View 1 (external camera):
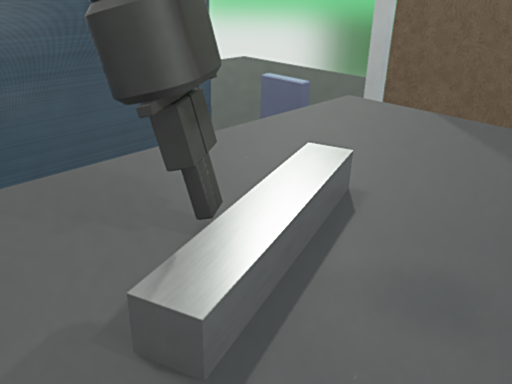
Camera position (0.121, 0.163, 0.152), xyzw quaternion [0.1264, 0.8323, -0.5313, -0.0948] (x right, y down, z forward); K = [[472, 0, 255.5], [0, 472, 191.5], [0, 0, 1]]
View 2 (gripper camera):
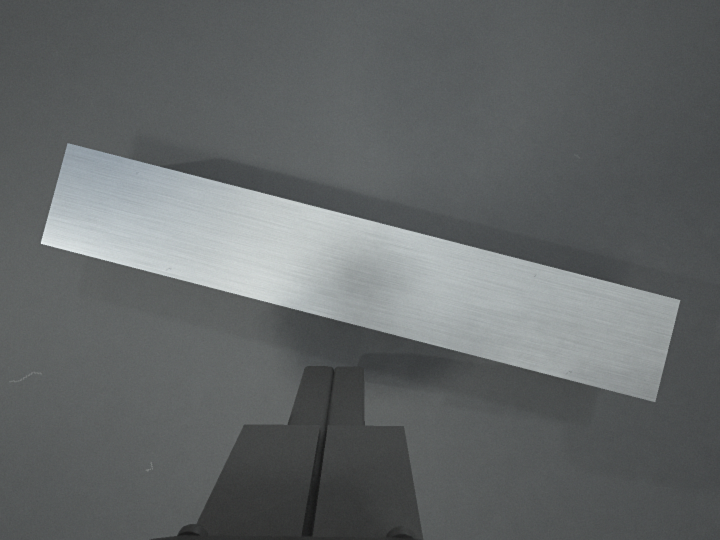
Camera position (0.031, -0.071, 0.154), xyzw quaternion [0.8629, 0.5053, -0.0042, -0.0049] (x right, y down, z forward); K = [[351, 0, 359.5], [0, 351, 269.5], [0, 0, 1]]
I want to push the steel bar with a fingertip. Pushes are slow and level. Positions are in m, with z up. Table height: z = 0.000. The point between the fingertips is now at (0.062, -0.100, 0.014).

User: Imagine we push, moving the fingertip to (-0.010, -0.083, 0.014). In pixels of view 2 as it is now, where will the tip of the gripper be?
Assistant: (284, 197)

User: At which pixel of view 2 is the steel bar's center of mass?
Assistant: (359, 272)

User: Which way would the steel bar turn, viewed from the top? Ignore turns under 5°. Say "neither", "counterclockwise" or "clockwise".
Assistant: clockwise
